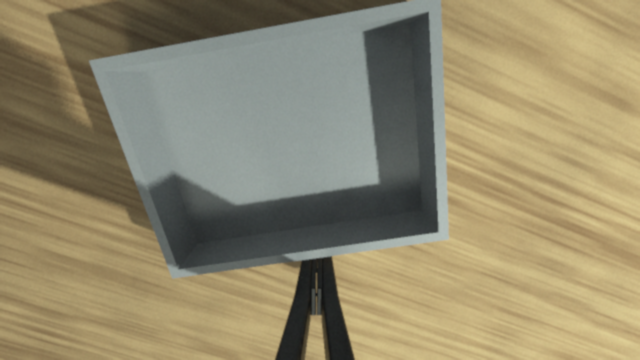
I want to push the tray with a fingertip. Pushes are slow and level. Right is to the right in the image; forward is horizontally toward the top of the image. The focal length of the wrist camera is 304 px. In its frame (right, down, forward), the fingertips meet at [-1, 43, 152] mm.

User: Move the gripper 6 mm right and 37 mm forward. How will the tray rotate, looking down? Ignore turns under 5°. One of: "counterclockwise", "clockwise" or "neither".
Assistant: counterclockwise
